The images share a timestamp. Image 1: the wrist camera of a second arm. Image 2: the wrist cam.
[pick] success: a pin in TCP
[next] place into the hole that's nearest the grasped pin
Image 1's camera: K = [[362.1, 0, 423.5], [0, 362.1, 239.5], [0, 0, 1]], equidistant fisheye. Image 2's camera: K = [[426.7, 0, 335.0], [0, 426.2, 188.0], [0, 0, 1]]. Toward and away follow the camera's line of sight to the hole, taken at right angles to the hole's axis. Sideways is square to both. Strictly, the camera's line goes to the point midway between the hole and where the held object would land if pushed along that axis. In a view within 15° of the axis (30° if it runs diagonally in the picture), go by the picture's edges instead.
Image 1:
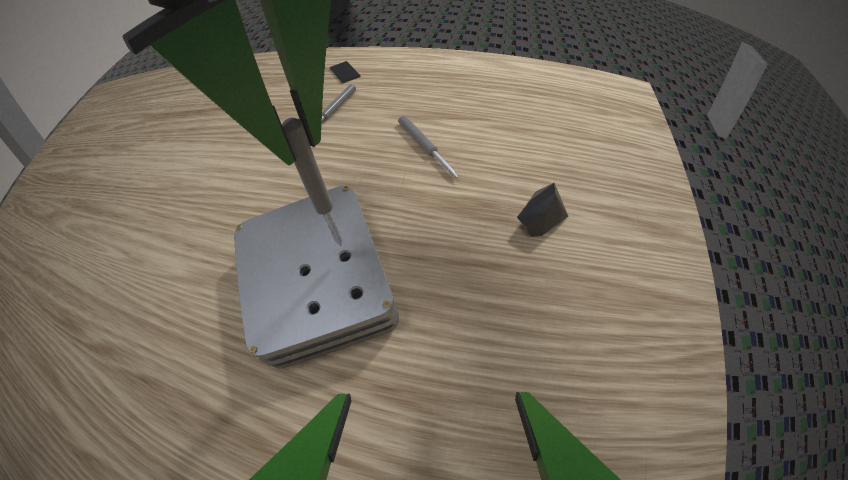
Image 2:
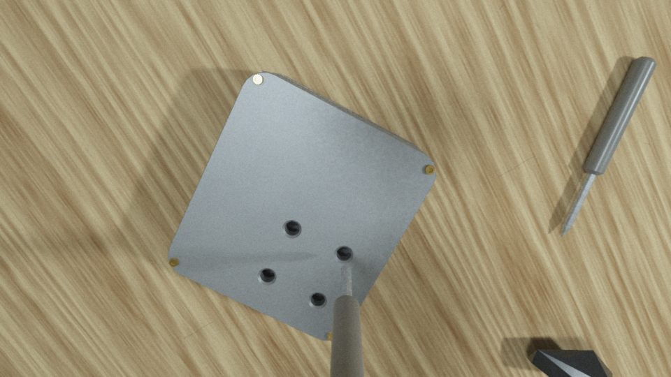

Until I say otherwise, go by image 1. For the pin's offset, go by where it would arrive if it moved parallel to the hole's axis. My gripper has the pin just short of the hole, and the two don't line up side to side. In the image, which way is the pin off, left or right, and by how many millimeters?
Right, 1 mm
